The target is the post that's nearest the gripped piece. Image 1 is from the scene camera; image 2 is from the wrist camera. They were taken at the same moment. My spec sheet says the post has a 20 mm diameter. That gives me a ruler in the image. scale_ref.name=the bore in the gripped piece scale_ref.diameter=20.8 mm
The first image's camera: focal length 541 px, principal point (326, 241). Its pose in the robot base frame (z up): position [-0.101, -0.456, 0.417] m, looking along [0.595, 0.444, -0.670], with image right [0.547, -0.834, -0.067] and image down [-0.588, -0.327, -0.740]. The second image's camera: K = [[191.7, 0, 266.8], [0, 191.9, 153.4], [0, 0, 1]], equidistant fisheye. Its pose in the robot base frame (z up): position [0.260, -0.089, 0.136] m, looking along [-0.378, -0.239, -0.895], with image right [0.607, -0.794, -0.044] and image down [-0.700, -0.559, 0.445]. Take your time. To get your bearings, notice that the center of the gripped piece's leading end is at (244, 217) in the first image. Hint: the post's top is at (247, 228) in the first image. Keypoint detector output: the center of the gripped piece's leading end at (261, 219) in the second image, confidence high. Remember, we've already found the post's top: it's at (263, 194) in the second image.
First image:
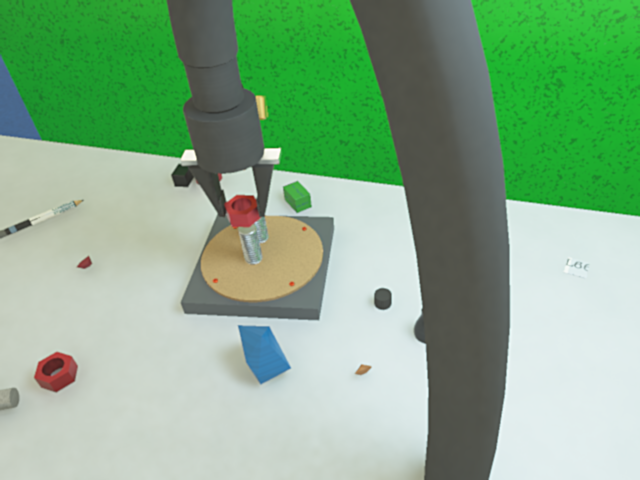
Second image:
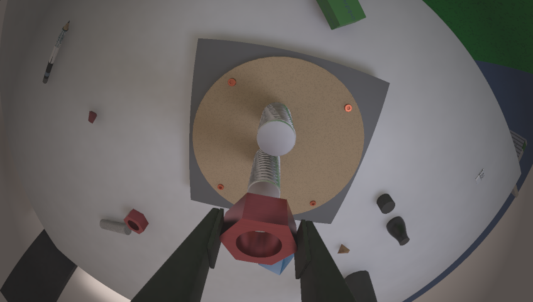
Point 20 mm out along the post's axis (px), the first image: (244, 213)
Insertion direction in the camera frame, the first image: [0.07, 0.74, 0.67]
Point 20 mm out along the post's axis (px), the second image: (261, 219)
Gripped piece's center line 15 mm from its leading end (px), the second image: (259, 242)
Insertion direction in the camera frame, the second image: [0.04, -0.44, 0.89]
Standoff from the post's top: 17 mm
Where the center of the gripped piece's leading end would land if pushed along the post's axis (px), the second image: (263, 197)
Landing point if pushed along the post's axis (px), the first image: (247, 229)

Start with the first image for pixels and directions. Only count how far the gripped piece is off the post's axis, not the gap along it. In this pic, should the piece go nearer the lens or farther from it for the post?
Farther
